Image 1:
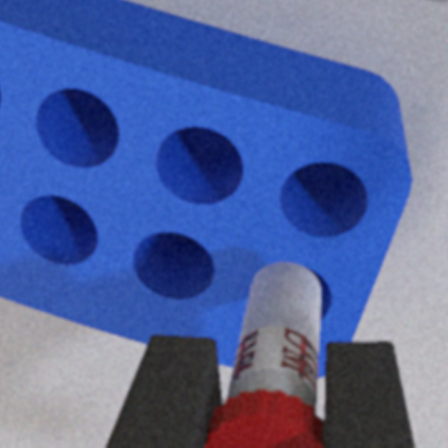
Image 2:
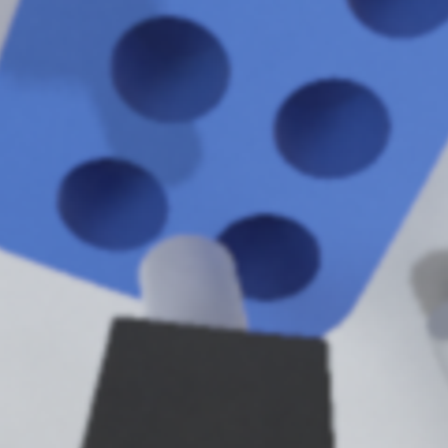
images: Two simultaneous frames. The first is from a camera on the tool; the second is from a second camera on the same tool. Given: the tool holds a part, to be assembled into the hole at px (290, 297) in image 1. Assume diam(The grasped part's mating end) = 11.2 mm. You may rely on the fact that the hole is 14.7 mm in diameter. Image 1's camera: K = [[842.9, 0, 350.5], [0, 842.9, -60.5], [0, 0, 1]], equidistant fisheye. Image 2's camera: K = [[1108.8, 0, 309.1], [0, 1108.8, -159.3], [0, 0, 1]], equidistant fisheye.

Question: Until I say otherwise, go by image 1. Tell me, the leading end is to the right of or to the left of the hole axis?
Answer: left
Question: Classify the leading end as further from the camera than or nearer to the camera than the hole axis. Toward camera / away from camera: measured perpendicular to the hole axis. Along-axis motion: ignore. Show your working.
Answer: Image 1: leading end at [286, 290], hole at [290, 297]
Image 2: leading end at [186, 268], hole at [112, 205]
Let g be the gap along the axis, d the offset away from image 1's camera, and s the offset to the right in image 1
s ≈ -0.9 mm
In image 1 it looks -1.2 mm out along the axis: 0.6 g + 0.8 d = -1.2
In image 2 it looks 10.1 mm across the axis (right is positive): -1.0 d + 0.03 s = 10.1
Solving: g = 11.5 mm, d = -10.1 mm
Final answer: nearer
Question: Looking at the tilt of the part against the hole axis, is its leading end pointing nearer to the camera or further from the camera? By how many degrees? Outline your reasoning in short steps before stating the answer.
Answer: If it were straight, the part would be seen about 36° from end-on
It's seen about 28° from end-on
Its tail end leans 36 - 28 = 8° nearer to the camera, so its leading end points further from the camera
Final answer: further, 8°
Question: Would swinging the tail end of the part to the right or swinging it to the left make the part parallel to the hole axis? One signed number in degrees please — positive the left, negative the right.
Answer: -1
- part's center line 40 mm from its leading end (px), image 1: [267, 439]
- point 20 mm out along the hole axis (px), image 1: [284, 370]
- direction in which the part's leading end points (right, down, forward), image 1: [-0.01, -0.06, 1.00]
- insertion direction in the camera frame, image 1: [-0.01, -0.21, 0.98]
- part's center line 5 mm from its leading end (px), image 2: [190, 293]
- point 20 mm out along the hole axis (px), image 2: [92, 300]
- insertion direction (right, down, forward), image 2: [-0.04, -0.25, 0.97]
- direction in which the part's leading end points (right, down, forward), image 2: [-0.19, -0.26, 0.95]
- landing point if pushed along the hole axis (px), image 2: [190, 215]
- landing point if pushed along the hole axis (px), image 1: [289, 251]
